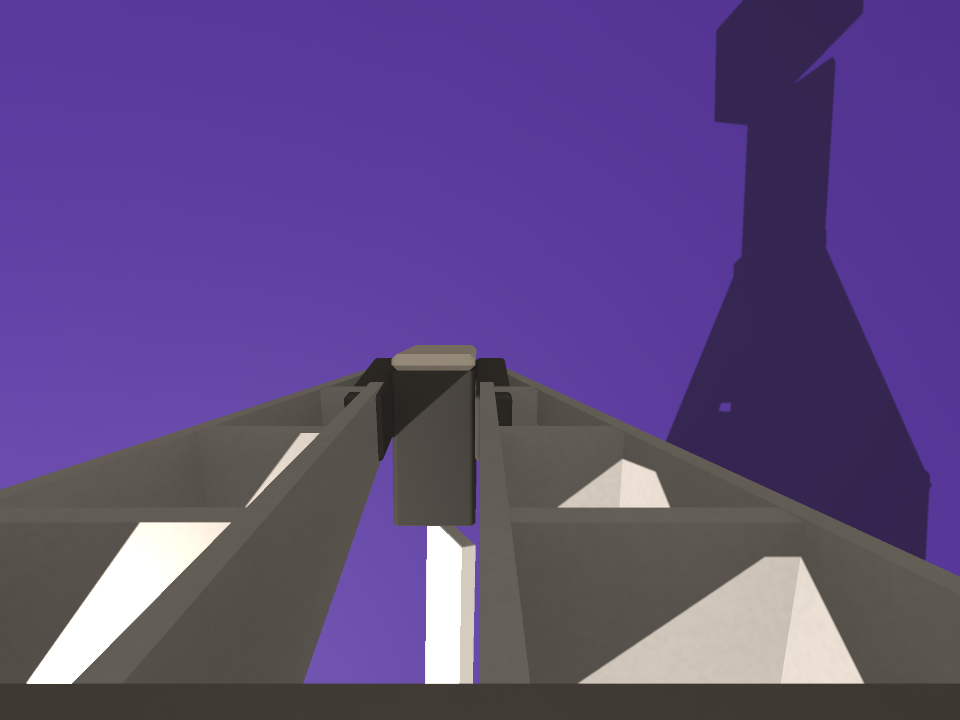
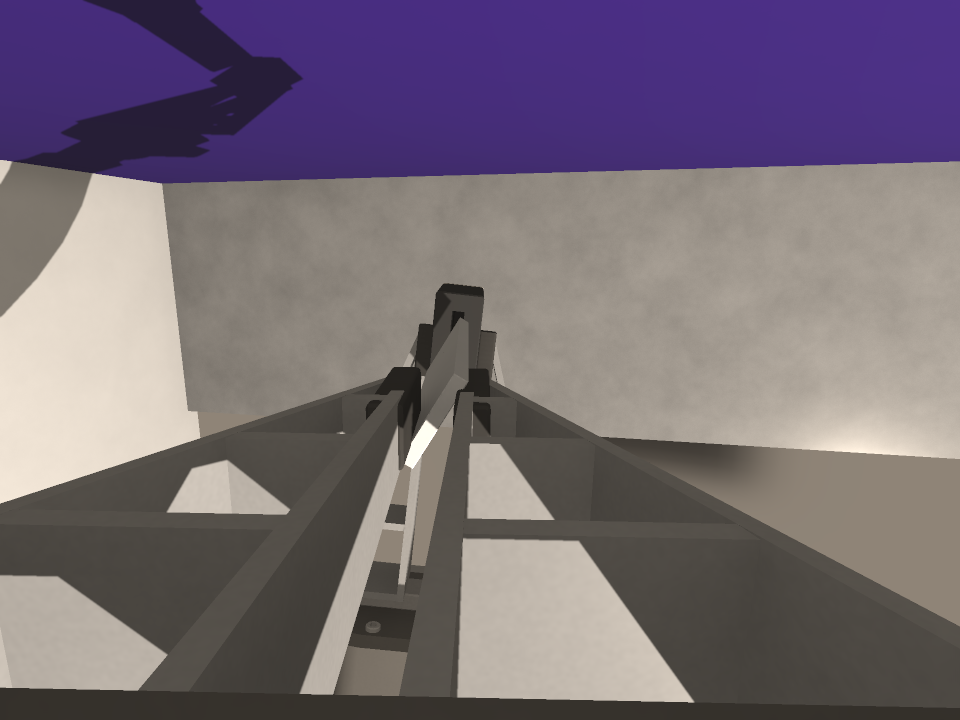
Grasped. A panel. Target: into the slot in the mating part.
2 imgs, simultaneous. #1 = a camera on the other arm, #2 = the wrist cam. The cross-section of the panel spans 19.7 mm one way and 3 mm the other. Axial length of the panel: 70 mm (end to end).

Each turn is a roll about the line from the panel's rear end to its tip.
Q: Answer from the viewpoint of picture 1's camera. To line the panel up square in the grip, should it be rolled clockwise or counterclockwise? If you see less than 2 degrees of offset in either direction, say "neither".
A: Clockwise
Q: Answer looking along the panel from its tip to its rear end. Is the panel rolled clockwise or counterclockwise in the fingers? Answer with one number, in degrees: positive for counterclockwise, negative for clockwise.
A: 31
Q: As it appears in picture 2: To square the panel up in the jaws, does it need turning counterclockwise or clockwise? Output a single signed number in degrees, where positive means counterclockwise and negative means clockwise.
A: 31
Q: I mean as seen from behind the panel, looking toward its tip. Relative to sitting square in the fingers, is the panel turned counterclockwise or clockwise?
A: Clockwise
